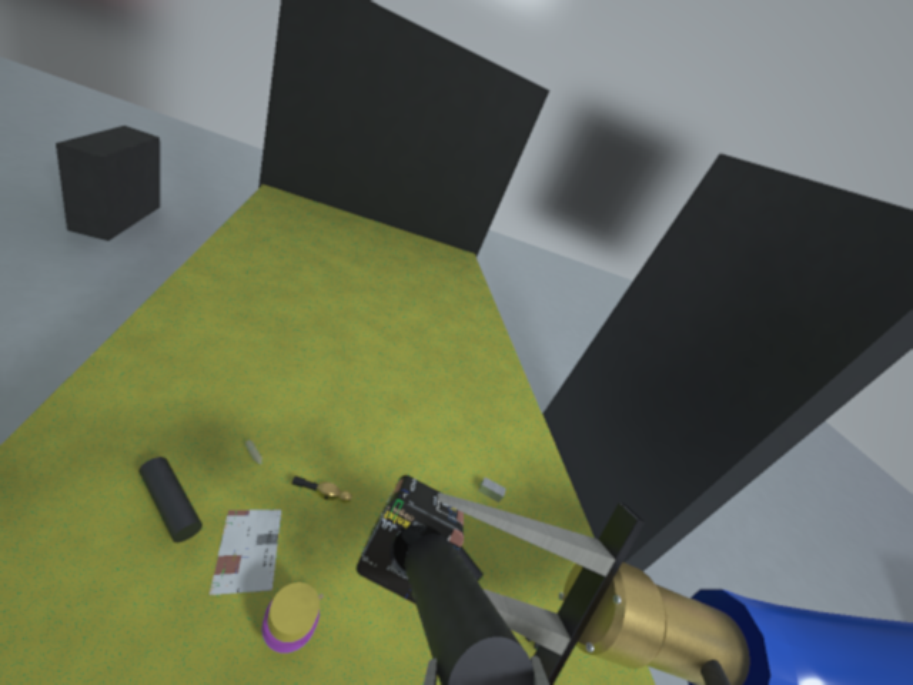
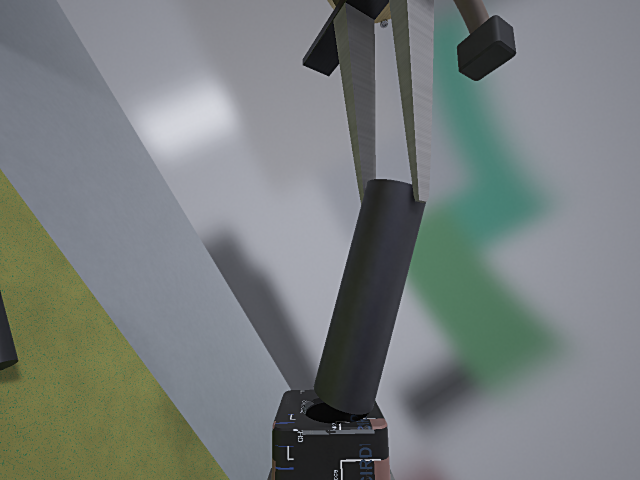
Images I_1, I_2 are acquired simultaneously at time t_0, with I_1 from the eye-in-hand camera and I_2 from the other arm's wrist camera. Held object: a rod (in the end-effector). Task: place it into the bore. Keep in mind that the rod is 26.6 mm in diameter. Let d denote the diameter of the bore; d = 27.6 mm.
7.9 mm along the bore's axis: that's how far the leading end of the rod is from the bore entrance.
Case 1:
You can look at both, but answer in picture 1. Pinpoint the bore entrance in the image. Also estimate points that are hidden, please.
(418, 551)
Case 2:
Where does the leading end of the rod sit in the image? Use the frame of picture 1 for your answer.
(430, 561)
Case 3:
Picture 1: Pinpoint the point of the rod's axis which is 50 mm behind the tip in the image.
(455, 612)
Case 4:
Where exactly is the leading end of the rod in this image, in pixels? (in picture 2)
(343, 394)
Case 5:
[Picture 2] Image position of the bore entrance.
(336, 408)
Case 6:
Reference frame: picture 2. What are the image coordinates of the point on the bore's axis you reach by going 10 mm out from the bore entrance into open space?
(335, 384)
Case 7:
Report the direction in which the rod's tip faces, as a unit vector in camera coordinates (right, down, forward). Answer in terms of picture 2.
[-0.26, 0.97, -0.02]
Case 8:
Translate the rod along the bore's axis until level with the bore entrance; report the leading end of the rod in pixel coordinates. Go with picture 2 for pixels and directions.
(343, 414)
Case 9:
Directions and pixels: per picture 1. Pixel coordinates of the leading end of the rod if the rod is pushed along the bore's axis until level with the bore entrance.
(432, 552)
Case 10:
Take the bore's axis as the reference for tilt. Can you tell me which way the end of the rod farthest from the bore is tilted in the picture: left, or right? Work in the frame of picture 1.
Right
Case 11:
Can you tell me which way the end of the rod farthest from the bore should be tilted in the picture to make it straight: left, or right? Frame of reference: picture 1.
Left
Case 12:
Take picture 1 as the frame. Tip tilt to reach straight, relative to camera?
12° toward the camera.
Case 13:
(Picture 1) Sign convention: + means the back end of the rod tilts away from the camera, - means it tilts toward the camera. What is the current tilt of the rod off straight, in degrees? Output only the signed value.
-12
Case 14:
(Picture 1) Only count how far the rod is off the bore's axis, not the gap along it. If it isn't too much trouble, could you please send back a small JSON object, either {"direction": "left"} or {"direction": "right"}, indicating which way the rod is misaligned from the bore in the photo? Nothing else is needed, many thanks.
{"direction": "right"}
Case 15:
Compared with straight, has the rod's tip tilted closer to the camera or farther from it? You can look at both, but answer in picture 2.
Farther from the camera.
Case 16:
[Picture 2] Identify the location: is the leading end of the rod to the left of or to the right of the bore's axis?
right
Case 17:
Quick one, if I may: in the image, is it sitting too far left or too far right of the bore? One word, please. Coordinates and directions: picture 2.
right
